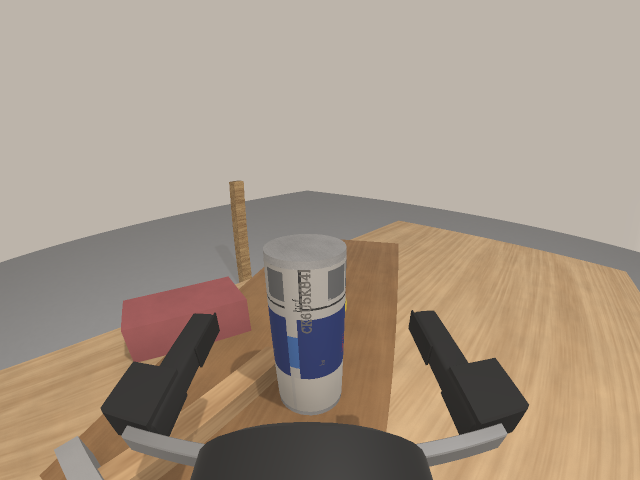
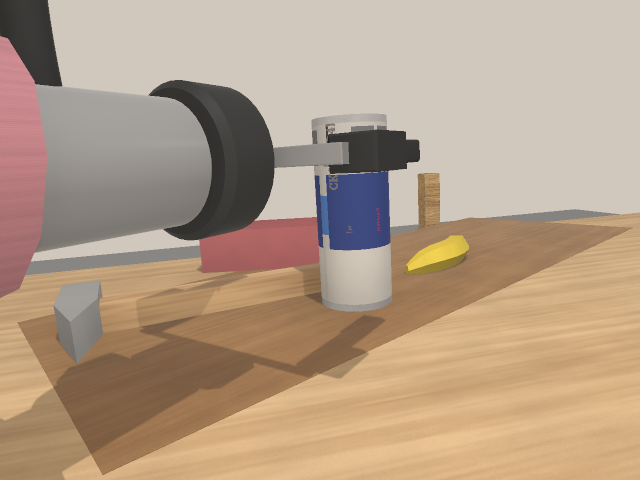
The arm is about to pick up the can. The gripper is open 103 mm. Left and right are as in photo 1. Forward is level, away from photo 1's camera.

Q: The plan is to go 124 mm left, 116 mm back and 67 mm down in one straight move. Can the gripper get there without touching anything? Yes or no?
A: Yes
